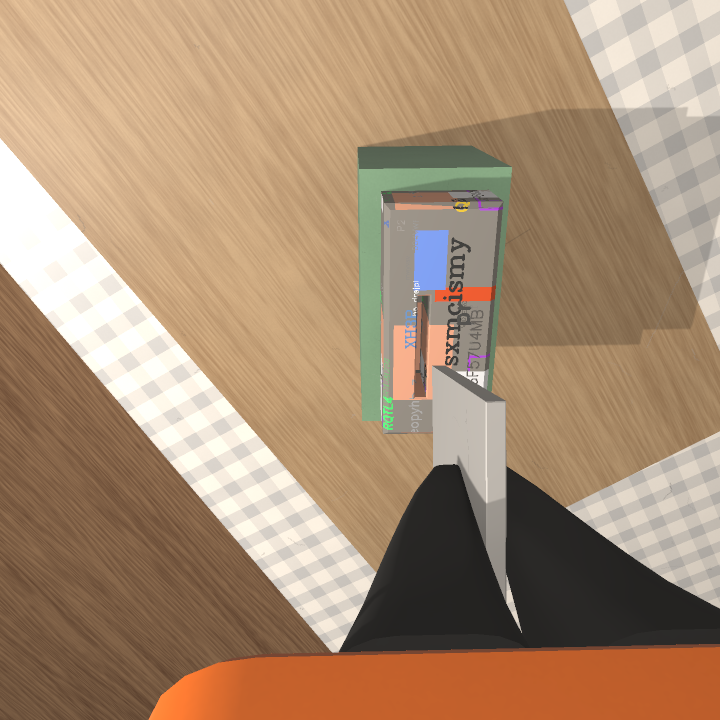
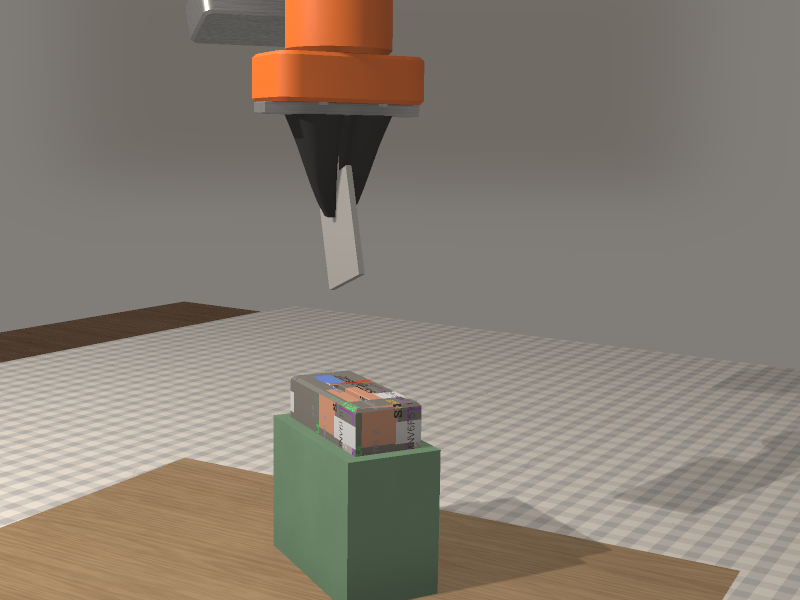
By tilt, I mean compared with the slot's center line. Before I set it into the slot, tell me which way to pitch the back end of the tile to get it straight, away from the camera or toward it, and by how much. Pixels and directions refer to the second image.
Toward the camera by 18°

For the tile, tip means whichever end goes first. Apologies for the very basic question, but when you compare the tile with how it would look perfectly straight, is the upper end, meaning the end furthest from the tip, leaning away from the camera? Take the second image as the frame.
Yes

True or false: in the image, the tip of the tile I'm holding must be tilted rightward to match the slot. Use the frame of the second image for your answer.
False

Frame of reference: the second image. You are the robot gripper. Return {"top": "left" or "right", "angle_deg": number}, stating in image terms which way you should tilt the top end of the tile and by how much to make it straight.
{"top": "right", "angle_deg": 7}

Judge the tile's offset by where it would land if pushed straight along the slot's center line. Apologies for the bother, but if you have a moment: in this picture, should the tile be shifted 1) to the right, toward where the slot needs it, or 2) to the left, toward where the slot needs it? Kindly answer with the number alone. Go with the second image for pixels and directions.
1
